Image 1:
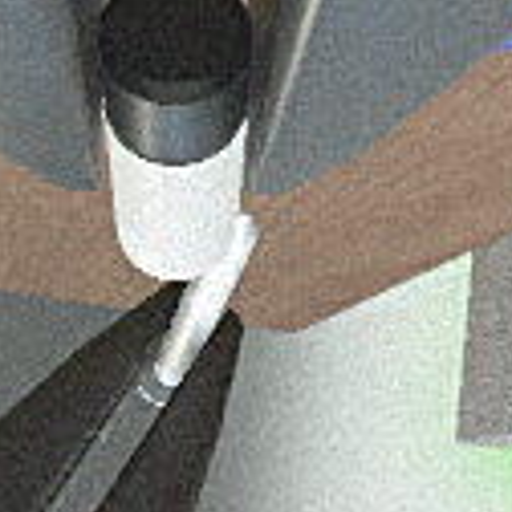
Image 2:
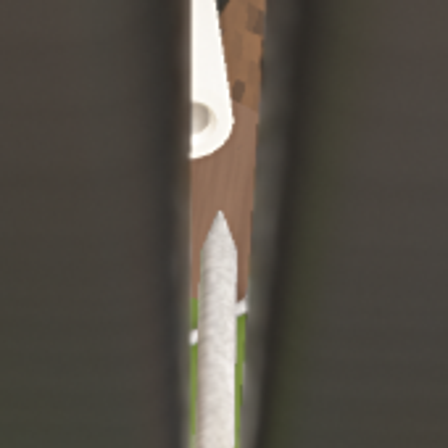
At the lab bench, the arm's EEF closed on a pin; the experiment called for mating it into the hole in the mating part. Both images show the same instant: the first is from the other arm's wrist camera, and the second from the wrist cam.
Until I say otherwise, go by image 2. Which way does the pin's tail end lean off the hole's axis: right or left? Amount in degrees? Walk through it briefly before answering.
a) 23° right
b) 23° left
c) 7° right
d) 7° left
Tip at x=219, y=212
30 mm back along its center line: x=215, y=397
If it were straight, that would be at x=244, y=397
The difference has a component of 29.6 px left
At about 8.32 px/mm, that's 29.6 / 8.32 = 3.6 mm
Its tail end leans asin(3.6 / 30) = 7° that way, so its tip points right
So: d
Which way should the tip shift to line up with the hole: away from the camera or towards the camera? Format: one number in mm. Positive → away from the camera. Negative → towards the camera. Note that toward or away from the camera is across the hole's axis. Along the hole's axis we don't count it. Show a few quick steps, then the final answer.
Image 2: tip at x=219, y=212, hole at x=191, y=123
Image 1: tip at x=243, y=211, hole at x=177, y=222
Let g be the gap along the axis, d the offset away from image 2's camera, and s the offset to the right in image 2
s ≈ 2.2 mm
In image 2 it looks 11.0 mm out along the axis: 0.64 g + 0.76 d - 0.01 s = 11.0
In image 1 it looks -1.0 mm out along the axis: 0.35 g - 0.72 d + 0.6 s = -1.0
Solving: g = 8.5 mm, d = 7.4 mm
So: -7.4
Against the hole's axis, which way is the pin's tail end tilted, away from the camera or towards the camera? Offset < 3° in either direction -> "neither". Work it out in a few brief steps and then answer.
Tip at x=219, y=212
30 mm back along its center line: x=215, y=397
If it were straight, that would be at x=244, y=397
The difference has a component of 2.7 px towards the camera
At about 5.08 px/mm, that's 2.7 / 5.08 = 0.5 mm
Its tail end leans asin(0.5 / 30) = 1° that way, so its tip points away from the camera
So: neither
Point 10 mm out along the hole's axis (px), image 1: x=177, y=259
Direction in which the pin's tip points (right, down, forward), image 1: [0.10, -0.33, -0.94]
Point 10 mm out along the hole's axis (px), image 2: x=198, y=180
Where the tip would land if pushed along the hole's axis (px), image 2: x=213, y=166
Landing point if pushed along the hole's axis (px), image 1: x=247, y=177
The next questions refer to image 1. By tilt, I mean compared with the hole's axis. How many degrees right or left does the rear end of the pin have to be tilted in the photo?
6° right.
